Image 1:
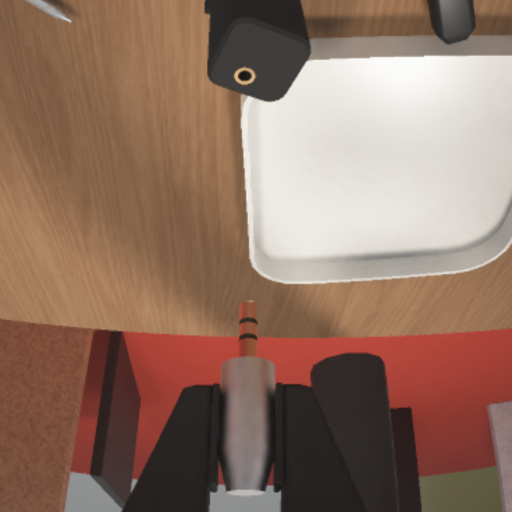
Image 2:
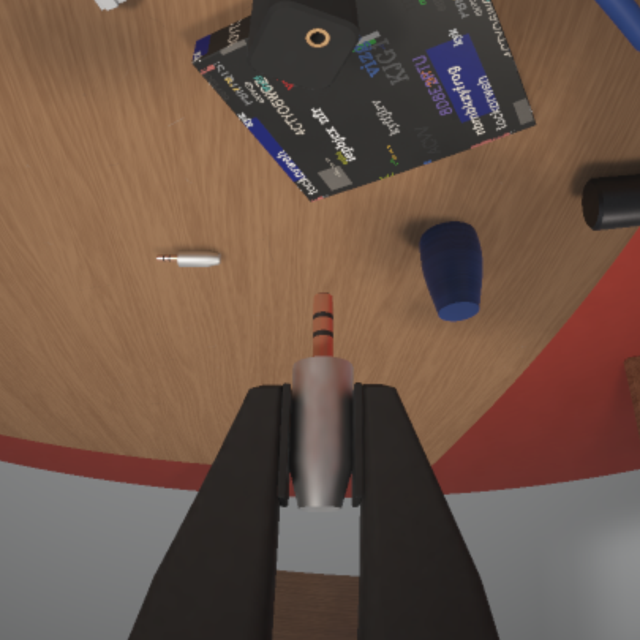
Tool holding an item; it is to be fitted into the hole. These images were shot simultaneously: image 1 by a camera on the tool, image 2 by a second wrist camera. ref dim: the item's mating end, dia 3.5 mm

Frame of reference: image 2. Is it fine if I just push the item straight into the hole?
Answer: Yes. It's lined up and straight, so slide it straight in.
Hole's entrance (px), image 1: (244, 75)
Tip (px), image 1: (248, 303)
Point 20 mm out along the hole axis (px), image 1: (246, 121)
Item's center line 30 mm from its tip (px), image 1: (246, 448)
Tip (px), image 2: (323, 295)
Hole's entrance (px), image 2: (317, 38)
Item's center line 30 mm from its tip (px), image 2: (321, 459)
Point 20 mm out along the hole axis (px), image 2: (319, 89)
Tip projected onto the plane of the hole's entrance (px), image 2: (318, 37)
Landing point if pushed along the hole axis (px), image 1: (244, 76)
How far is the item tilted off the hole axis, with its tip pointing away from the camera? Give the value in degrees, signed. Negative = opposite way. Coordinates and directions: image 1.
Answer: 0.3
